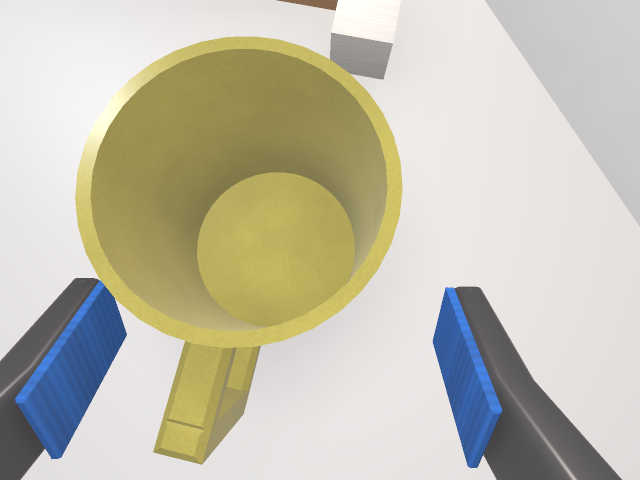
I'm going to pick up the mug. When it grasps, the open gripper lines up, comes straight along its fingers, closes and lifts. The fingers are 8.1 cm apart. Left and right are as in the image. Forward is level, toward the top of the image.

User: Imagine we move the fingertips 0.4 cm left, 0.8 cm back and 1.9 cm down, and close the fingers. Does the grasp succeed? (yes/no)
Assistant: yes
